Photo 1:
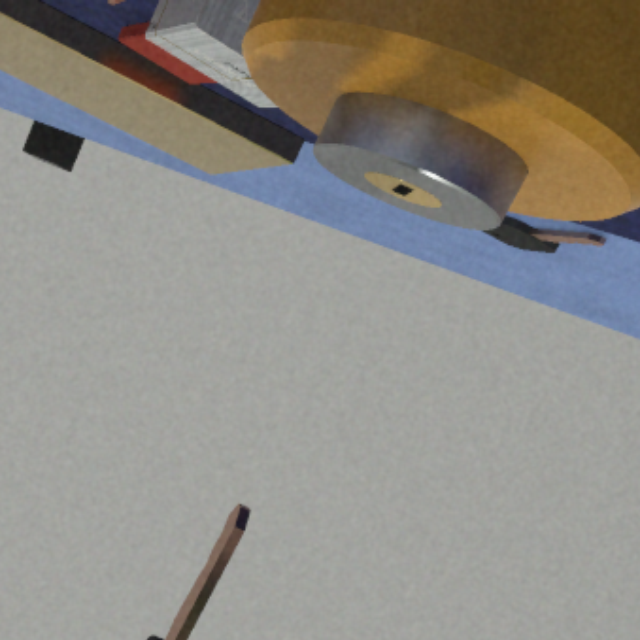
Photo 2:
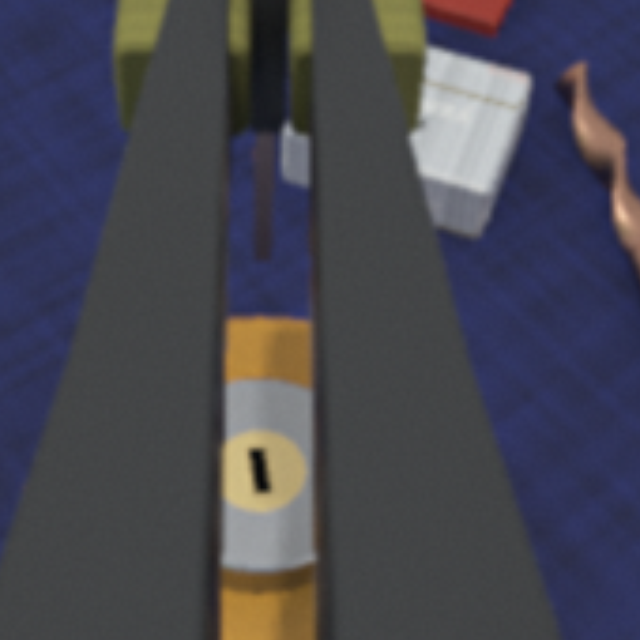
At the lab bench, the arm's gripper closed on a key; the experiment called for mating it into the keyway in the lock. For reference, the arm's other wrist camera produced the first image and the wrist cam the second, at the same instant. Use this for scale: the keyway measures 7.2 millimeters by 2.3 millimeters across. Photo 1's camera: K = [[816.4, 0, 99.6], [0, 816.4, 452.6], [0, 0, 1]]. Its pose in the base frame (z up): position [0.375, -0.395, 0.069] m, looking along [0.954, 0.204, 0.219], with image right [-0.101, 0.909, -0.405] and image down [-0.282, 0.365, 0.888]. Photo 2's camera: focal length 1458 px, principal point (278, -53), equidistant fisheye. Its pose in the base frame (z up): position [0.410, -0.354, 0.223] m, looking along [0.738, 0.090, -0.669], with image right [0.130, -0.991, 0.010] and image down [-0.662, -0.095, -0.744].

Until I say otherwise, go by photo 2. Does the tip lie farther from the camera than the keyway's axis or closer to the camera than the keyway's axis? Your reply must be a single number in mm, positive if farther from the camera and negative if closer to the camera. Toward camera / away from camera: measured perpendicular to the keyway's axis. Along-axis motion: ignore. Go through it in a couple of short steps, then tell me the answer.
Photo 2: tip at (262, 252), keyway at (259, 470)
Photo 1: tip at (244, 507), keyway at (402, 189)
Let g be the gap along the axis, d the offset away from photo 2's camera, and s the offset to the right in photo 2
s ≈ 0.3 mm
In photo 2 it looks 23.2 mm out along the axis: 0.46 g + 0.89 d = 23.2
In photo 1 it looks 54.2 mm out along the axis: 0.98 g + 0.19 d - 0.05 s = 54.2
Solving: g = 55.9 mm, d = -2.8 mm
Answer: -2.8

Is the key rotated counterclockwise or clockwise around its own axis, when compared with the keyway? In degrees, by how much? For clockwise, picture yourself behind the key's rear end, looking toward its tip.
Clockwise, 8°
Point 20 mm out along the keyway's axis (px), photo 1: (342, 308)
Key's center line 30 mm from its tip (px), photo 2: (267, 58)
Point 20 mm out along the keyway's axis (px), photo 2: (259, 398)
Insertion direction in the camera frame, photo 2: [-0.01, 0.74, 0.67]
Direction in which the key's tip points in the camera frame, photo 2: [-0.02, 0.74, 0.67]
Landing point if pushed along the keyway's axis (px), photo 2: (261, 489)
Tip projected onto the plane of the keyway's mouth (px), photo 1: (407, 187)
